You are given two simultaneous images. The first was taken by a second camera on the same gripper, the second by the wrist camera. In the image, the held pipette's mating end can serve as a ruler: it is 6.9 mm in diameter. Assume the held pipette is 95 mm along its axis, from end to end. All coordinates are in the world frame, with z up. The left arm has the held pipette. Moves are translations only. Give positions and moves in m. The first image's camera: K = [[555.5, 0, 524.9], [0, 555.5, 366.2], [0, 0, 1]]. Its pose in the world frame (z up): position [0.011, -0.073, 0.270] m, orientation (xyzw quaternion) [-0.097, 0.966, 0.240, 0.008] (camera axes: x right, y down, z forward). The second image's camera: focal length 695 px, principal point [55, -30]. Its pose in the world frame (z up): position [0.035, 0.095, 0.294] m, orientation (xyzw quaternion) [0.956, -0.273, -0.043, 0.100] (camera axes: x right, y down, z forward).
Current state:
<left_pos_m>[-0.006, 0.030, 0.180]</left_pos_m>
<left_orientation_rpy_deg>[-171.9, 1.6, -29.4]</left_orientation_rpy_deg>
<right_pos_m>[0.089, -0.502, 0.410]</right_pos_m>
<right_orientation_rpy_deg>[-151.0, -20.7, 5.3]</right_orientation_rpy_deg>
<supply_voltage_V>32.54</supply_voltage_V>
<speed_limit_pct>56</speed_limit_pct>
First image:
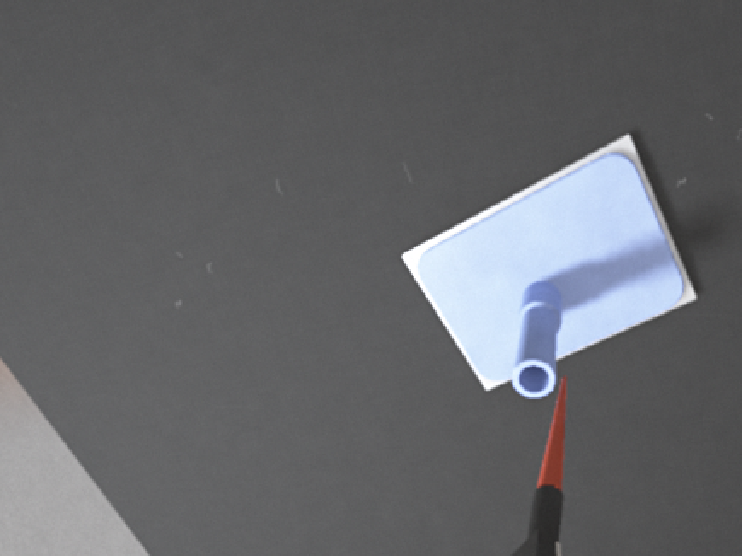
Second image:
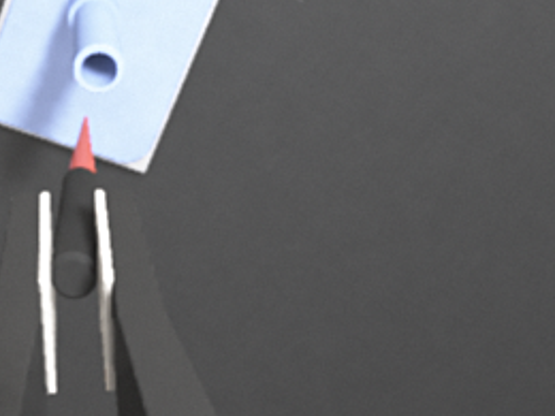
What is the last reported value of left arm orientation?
[-171.9, 1.6, -29.4]
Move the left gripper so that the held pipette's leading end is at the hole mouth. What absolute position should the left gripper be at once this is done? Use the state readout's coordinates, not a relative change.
[0.004, 0.038, 0.171]
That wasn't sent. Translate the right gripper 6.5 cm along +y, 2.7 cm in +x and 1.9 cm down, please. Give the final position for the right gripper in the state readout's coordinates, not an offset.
[0.116, -0.437, 0.391]
